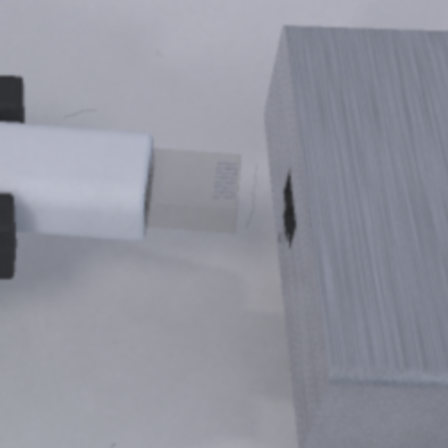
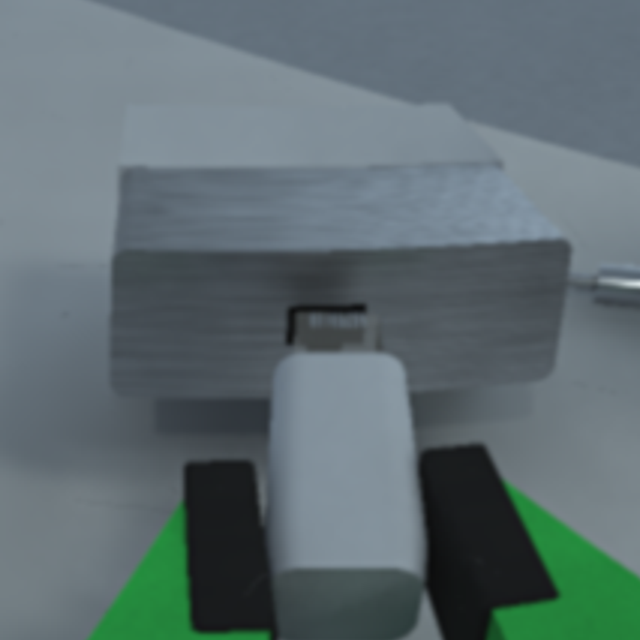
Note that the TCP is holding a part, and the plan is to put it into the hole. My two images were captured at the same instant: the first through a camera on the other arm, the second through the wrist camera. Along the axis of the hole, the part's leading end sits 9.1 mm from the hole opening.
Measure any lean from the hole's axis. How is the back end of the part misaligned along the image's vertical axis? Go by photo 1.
Tilted up
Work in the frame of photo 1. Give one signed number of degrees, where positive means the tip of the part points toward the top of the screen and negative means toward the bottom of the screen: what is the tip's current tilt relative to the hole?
-2.7
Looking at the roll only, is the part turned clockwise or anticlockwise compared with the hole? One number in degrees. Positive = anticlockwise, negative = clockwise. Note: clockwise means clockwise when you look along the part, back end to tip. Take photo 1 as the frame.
1.2
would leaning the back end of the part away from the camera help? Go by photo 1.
no
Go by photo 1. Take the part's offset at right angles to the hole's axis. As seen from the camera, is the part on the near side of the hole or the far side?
near
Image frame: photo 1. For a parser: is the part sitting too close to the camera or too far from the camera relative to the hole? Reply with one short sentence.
It is too close to the camera.
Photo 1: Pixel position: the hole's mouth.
[289, 208]
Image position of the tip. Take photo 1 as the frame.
[238, 193]
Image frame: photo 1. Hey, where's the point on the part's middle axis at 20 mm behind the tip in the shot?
[119, 184]
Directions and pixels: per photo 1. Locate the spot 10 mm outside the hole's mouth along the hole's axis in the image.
[230, 207]
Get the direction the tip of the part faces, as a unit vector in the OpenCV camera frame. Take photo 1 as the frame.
[0.99, 0.07, -0.10]
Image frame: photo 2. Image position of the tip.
[336, 331]
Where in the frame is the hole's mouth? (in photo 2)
[326, 325]
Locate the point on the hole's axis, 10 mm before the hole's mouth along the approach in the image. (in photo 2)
[335, 356]
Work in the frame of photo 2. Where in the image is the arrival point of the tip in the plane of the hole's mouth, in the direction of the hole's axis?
[327, 304]
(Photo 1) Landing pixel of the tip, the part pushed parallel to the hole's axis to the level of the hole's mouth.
[293, 195]
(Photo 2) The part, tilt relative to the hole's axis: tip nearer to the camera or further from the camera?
nearer
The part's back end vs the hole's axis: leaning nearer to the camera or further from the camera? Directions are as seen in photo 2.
further
